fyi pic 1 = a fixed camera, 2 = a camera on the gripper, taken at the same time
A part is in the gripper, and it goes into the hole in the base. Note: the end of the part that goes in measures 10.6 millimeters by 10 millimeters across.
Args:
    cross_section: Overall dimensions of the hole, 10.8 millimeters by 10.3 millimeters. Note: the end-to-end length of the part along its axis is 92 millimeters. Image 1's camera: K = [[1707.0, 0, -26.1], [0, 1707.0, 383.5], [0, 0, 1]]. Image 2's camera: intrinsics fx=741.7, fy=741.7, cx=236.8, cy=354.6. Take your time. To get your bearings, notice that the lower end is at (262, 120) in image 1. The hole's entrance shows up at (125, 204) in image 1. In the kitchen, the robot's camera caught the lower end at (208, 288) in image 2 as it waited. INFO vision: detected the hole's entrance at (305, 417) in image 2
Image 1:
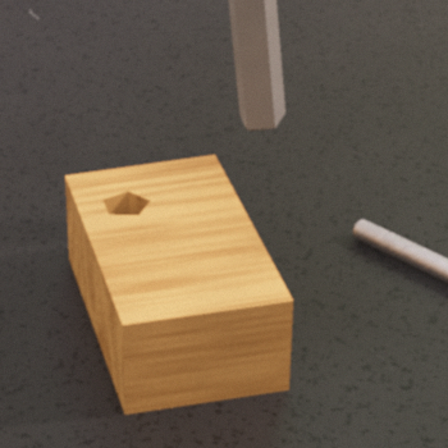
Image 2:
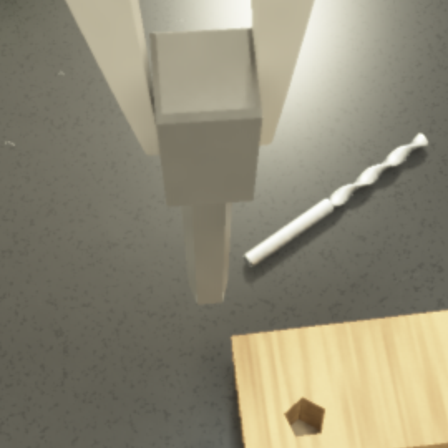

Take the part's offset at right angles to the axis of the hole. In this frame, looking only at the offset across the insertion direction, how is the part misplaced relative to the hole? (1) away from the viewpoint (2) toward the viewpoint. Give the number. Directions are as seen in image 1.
1
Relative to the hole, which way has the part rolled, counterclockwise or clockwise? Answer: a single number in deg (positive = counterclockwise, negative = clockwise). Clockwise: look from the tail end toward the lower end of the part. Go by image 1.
-1.6
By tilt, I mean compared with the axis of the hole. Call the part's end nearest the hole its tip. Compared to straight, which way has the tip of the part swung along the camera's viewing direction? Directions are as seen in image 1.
Away from the camera
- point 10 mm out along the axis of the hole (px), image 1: (124, 165)
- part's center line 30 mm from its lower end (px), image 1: (252, 7)
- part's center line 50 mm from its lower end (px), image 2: (207, 202)
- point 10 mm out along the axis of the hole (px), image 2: (308, 405)
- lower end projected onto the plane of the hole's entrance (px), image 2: (209, 296)
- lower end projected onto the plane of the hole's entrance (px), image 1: (261, 138)
